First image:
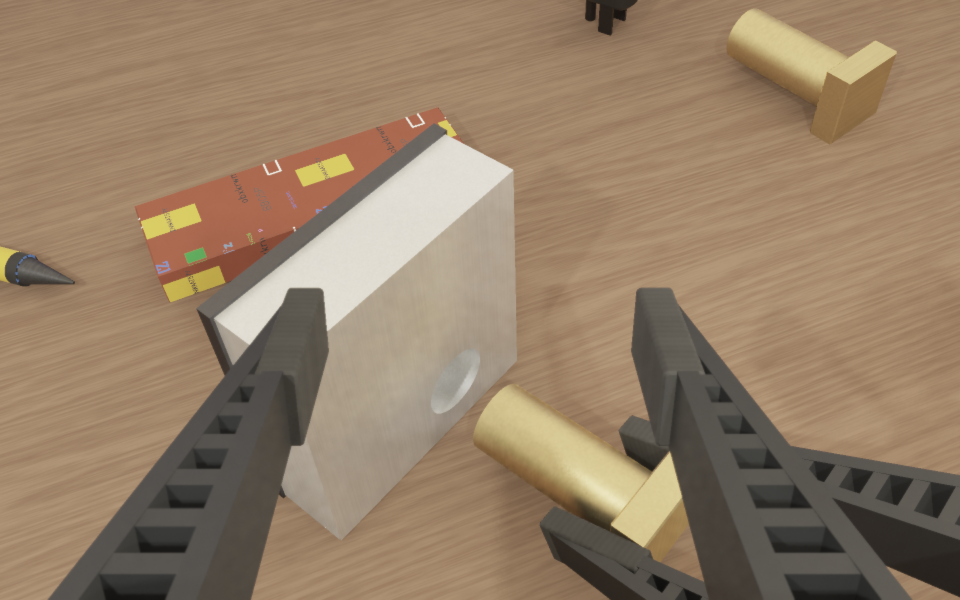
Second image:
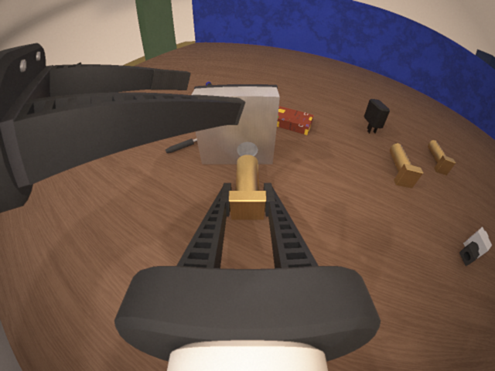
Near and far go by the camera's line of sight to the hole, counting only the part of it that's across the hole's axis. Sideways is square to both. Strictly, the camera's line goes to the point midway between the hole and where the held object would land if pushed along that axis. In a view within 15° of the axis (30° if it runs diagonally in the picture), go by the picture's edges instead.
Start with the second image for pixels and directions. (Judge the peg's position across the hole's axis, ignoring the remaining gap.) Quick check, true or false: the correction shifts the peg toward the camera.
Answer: True
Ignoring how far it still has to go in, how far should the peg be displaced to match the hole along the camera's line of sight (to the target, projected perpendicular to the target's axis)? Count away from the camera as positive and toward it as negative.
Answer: -4 mm
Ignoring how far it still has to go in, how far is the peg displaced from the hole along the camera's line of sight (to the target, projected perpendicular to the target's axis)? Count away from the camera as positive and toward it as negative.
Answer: +4 mm
